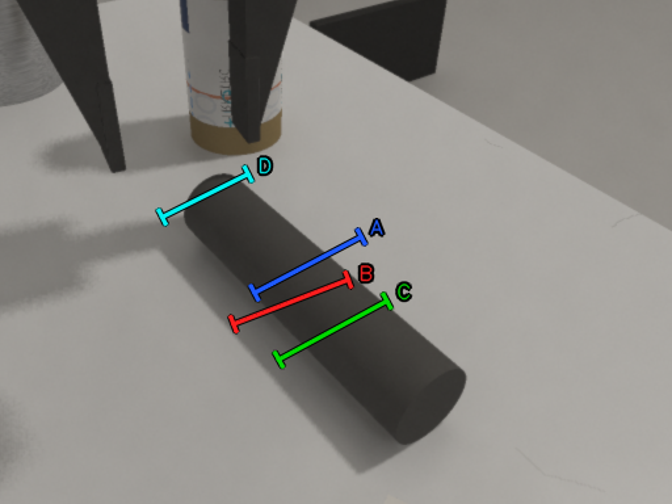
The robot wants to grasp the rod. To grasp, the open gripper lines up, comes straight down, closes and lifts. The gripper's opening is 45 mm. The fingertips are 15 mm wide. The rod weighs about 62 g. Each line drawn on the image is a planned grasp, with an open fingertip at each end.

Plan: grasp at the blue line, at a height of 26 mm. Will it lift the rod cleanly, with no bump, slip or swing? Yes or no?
No
